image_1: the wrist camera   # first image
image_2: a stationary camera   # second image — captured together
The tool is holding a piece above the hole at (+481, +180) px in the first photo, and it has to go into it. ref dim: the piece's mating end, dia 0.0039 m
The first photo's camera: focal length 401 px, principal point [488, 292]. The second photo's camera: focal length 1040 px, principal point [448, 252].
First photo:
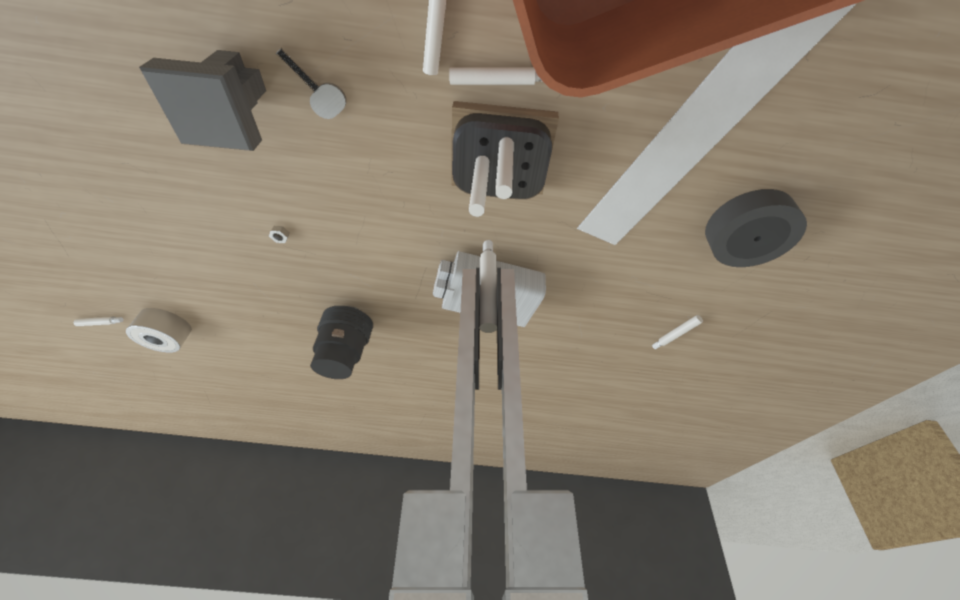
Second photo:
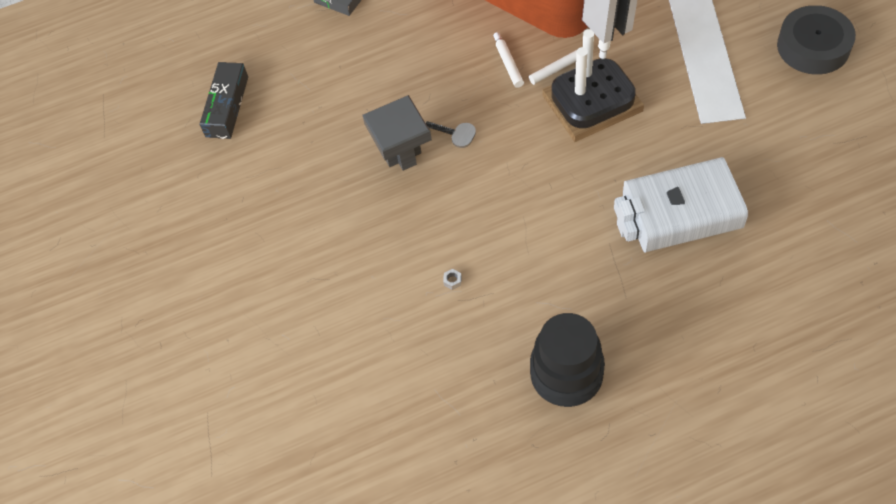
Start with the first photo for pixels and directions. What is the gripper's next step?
Swing the piece's tail end 3° left, pivoting on its tip. Shift the piece 6.1 mm left and 2.3 mm toward the camera. Then push it straight in.
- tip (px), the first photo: [488, 243]
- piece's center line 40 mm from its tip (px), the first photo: [488, 319]
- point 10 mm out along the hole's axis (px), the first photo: [479, 192]
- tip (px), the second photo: [602, 56]
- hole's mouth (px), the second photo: [588, 102]
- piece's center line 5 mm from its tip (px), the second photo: [603, 49]
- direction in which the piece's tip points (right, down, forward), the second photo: [0.03, 0.52, 0.85]
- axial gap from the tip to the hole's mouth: 41.4 mm
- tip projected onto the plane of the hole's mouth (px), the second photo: [599, 101]
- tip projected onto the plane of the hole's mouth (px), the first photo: [493, 185]
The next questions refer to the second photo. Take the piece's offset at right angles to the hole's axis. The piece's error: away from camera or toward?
Away from the camera.
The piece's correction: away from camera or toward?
Toward the camera.
